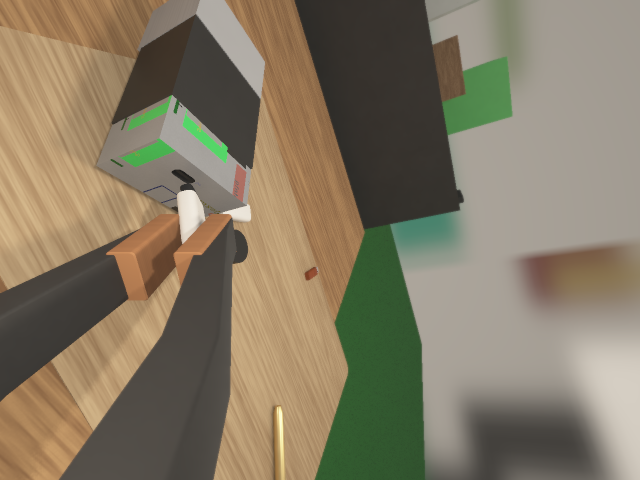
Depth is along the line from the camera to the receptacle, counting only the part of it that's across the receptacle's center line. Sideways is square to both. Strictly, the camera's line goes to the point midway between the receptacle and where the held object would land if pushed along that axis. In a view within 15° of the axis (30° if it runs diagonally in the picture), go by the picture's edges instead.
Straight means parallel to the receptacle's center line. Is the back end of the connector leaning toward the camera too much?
Yes

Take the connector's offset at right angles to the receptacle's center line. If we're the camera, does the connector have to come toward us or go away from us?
toward us

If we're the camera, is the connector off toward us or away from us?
away from us

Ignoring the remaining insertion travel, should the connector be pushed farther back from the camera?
No.

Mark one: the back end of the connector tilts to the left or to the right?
right

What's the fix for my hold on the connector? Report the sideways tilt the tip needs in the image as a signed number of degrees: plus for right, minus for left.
12°

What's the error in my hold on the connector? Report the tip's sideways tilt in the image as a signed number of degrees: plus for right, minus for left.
-12°

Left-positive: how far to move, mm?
4.2 mm

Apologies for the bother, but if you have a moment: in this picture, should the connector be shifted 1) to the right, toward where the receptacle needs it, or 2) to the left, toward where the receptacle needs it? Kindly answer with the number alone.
2

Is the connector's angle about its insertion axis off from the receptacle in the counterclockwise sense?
No.

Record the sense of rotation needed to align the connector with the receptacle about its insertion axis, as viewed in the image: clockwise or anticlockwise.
anticlockwise

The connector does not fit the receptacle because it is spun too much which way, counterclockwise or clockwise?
clockwise
